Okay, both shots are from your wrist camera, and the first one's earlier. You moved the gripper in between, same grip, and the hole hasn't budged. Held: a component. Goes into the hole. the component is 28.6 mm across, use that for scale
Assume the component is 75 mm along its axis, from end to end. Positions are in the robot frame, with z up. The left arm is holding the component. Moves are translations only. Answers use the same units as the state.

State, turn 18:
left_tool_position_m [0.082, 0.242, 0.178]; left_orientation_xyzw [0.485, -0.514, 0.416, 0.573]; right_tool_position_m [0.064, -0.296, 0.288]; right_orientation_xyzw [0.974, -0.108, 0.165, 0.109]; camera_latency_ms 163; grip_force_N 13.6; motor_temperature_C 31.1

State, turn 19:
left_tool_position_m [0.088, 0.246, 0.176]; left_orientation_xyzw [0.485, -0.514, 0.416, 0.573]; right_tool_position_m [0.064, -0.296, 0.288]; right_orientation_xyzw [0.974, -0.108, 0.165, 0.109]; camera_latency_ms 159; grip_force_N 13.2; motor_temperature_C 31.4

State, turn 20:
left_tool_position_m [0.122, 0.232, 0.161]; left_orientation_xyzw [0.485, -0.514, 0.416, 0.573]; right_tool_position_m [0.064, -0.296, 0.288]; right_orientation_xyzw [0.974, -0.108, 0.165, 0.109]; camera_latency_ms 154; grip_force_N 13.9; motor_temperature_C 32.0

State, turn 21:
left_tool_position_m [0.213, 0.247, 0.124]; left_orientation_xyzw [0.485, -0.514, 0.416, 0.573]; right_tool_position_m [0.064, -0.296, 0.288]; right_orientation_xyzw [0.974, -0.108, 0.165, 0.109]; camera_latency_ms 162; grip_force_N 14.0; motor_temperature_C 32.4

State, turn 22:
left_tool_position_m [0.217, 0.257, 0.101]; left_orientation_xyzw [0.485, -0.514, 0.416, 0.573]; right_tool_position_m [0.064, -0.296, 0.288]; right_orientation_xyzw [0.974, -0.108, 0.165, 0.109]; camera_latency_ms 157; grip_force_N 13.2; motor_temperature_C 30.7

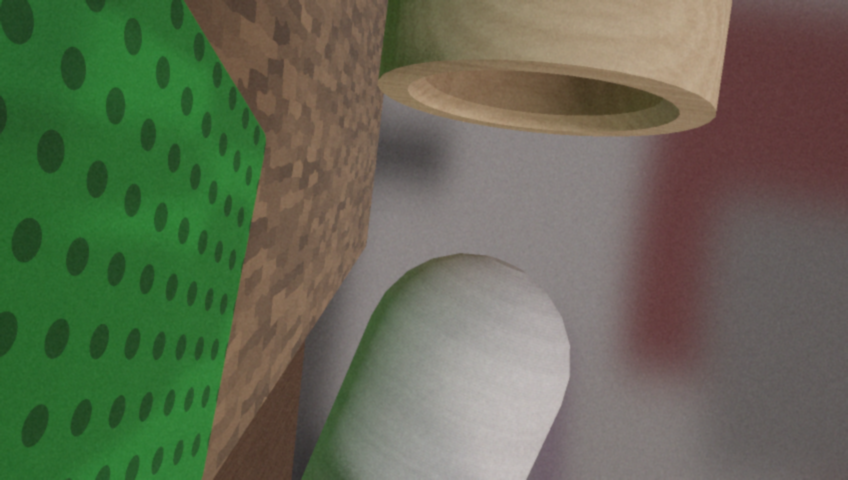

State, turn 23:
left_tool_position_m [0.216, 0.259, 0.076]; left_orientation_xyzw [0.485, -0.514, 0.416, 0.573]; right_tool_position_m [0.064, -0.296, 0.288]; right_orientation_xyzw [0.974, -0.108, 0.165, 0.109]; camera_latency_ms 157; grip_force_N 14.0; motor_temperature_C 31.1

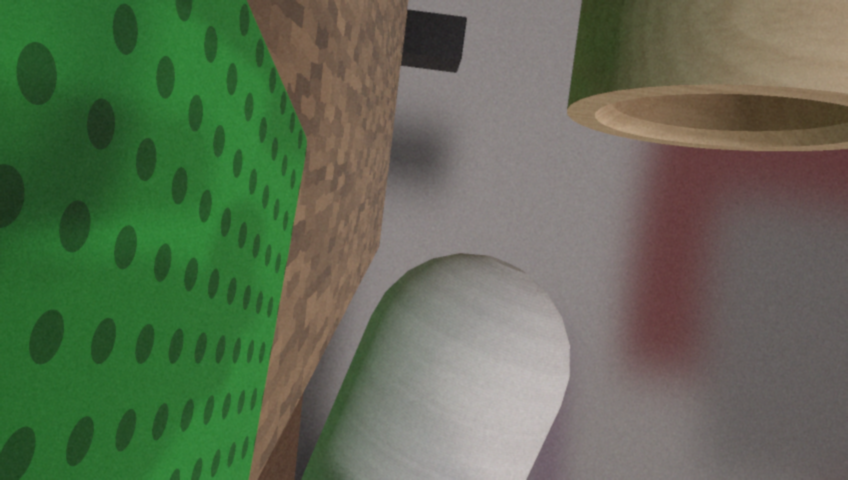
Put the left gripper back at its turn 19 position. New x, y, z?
[0.088, 0.246, 0.176]
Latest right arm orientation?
[0.974, -0.108, 0.165, 0.109]
